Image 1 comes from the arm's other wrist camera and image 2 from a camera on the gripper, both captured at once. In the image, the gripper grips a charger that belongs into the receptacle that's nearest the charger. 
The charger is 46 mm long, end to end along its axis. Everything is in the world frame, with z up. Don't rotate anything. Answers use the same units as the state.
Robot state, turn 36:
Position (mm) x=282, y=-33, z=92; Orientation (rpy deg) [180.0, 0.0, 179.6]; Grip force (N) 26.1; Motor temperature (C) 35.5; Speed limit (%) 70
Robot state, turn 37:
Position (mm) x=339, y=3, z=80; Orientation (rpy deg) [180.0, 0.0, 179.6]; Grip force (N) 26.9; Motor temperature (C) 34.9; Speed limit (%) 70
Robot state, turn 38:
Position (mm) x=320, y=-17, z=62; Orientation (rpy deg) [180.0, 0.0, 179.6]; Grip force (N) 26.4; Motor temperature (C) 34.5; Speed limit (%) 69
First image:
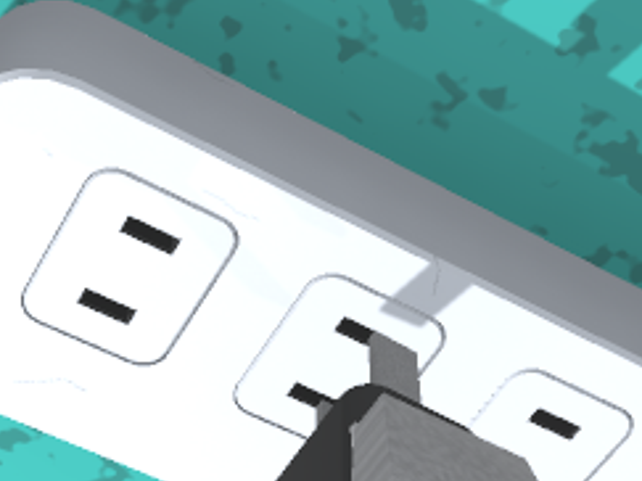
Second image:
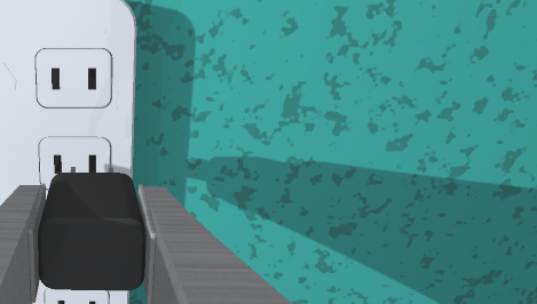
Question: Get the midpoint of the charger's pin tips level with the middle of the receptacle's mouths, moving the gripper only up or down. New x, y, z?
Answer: x=320, y=-17, z=52

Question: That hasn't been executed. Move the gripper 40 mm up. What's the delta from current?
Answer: x=0, y=0, z=40
